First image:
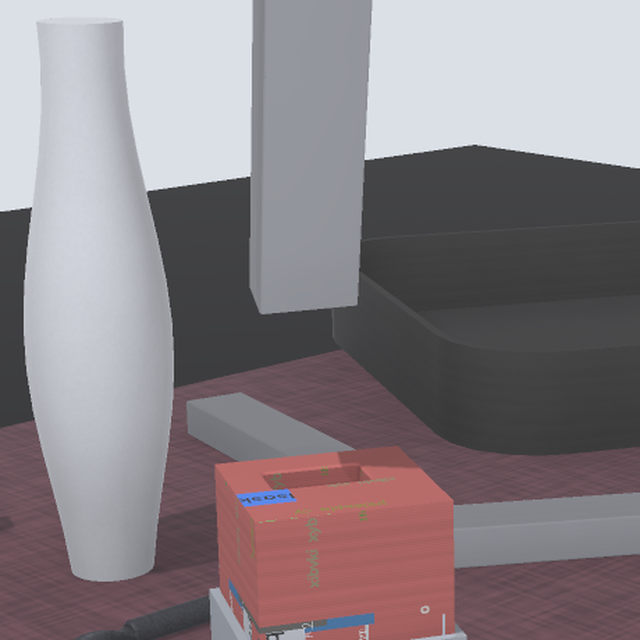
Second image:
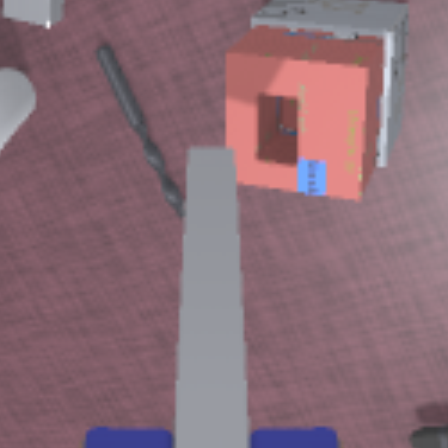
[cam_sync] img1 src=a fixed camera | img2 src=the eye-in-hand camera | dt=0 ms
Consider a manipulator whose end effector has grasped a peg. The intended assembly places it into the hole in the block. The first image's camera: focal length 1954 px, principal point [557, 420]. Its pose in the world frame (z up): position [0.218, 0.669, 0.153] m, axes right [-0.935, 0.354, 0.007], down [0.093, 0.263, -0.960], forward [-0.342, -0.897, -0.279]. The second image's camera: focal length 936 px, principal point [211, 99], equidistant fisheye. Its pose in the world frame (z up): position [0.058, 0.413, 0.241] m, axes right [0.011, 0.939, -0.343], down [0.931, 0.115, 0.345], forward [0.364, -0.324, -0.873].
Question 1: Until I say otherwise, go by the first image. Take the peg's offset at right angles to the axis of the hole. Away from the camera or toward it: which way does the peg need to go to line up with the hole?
toward

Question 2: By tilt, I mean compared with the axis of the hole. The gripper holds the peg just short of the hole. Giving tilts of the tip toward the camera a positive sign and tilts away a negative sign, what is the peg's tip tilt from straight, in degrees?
-20°

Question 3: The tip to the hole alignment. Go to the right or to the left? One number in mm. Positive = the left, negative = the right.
-1.4

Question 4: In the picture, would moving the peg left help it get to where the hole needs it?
No

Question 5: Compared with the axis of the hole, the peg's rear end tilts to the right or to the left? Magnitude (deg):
Right, 3 degrees
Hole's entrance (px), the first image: [317, 475]
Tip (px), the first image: [303, 294]
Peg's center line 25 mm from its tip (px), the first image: [307, 163]
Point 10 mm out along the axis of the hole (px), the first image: [315, 419]
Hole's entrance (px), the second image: [276, 130]
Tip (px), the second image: [211, 184]
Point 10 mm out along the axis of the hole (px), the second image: [264, 147]
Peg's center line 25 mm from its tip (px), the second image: [211, 249]
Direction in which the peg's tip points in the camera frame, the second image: [0.00, -0.39, 0.92]
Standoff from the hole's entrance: 30.5 mm
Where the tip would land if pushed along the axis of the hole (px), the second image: [256, 129]
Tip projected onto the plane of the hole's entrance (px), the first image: [308, 467]

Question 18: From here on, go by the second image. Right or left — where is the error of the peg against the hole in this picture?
Left
